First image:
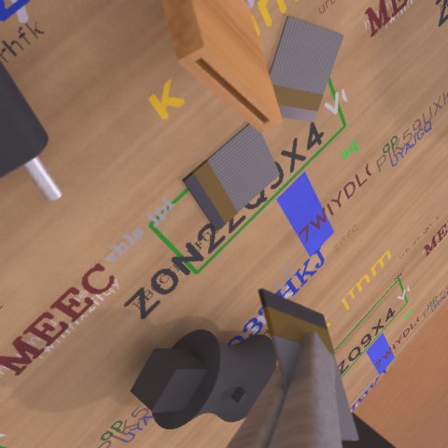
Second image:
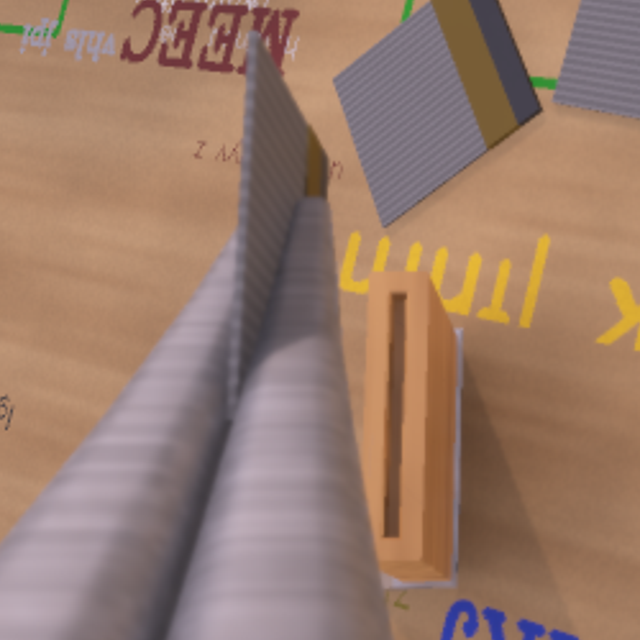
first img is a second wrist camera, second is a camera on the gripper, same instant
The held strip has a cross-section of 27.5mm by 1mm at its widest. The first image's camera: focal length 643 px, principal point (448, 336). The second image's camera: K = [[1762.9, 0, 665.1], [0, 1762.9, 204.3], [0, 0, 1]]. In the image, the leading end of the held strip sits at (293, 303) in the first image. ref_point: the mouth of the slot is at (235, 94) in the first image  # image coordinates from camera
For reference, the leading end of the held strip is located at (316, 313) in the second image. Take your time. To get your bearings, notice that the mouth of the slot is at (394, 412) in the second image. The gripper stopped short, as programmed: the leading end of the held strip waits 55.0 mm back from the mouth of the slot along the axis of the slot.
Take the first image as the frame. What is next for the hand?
It's lined up and straight, so guide it straight in.

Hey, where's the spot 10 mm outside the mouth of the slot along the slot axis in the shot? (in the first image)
(245, 129)

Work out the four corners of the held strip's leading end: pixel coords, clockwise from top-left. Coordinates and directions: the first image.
(258, 290), (262, 288), (323, 314), (319, 315)

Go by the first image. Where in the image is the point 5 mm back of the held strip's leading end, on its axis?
(299, 324)

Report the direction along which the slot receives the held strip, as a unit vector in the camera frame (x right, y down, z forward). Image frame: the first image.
[-0.31, -0.92, 0.24]

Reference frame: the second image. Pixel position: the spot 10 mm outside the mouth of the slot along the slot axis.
(383, 398)

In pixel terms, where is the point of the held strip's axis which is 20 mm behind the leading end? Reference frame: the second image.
(272, 257)

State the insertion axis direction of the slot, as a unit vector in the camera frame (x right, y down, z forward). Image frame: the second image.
[-0.03, 0.27, 0.96]

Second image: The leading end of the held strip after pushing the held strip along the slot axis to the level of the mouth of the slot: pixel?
(394, 412)

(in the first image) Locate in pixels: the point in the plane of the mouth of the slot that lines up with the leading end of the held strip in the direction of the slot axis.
(235, 94)

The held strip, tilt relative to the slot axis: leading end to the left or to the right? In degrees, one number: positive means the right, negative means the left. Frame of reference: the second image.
0

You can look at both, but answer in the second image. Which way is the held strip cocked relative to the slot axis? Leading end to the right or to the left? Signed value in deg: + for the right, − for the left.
0
